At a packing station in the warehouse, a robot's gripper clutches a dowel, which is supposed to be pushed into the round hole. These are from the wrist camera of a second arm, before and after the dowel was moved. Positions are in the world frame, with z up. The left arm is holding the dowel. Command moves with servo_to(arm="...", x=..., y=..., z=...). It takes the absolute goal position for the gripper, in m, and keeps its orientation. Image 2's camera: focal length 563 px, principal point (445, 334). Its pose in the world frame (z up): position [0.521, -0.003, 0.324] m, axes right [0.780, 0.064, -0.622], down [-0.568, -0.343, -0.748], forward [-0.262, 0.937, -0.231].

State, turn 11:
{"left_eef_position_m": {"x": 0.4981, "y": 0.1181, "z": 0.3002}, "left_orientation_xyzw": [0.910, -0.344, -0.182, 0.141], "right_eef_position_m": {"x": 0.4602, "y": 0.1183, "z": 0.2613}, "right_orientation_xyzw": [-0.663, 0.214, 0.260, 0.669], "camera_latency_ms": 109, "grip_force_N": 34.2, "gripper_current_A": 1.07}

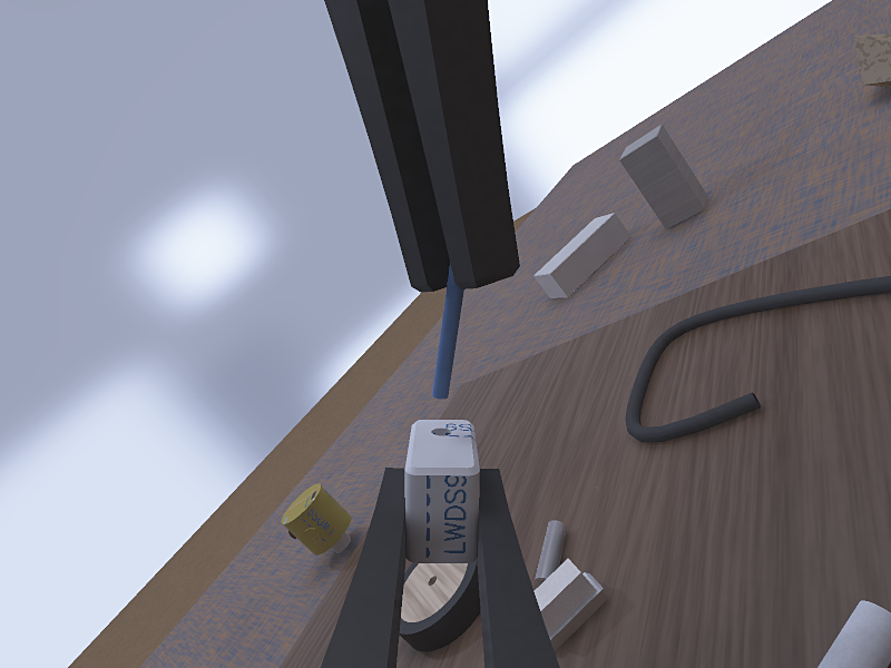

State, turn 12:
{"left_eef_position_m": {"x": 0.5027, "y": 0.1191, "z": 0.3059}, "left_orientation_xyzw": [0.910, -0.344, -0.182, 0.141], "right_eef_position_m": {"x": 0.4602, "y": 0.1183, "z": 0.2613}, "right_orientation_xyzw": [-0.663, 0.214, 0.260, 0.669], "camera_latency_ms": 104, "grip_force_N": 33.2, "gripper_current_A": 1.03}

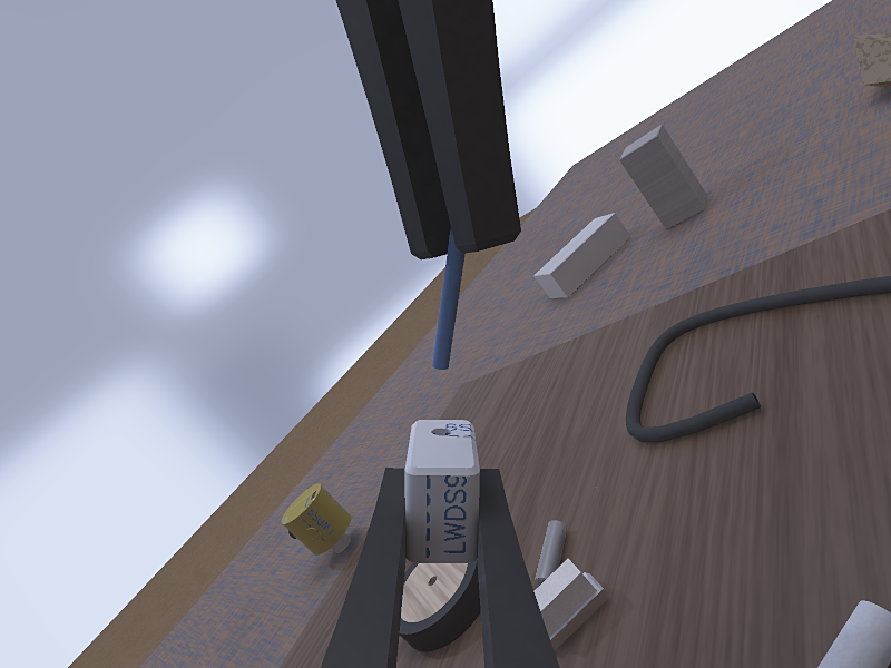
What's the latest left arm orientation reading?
[0.910, -0.344, -0.182, 0.141]
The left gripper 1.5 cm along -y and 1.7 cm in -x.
servo_to(arm="left", x=0.4857, y=0.1041, z=0.3059)
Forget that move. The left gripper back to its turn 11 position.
servo_to(arm="left", x=0.4981, y=0.1181, z=0.3002)
